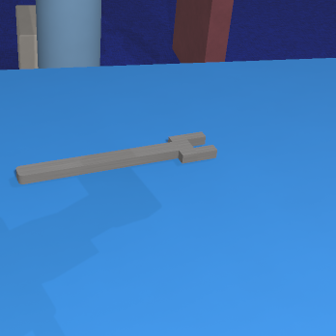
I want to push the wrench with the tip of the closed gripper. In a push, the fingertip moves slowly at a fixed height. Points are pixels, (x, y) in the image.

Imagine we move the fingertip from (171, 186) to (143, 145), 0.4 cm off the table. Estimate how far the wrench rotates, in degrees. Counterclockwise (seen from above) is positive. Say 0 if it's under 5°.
20
